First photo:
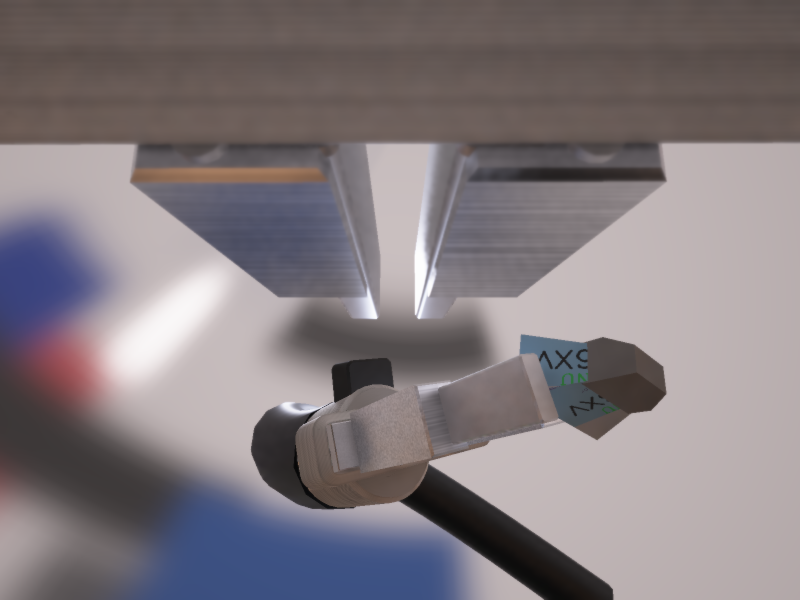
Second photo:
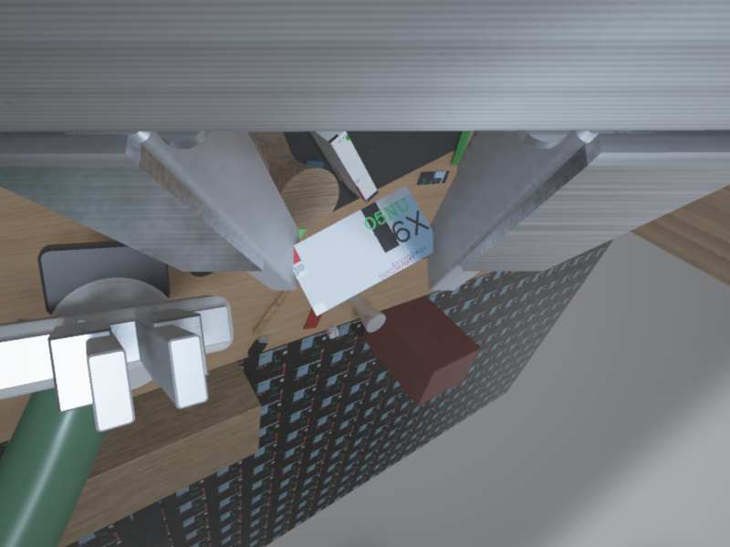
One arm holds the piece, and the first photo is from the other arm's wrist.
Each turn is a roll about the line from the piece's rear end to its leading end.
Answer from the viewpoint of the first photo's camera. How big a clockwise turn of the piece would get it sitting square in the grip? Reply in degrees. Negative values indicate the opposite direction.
-29
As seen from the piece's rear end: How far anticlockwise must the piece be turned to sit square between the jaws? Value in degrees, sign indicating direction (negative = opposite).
-29
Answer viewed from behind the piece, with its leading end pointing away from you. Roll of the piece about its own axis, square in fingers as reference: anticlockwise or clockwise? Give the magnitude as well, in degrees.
29° anticlockwise
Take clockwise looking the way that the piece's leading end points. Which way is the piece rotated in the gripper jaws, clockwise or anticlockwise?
anticlockwise
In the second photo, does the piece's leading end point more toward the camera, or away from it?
away
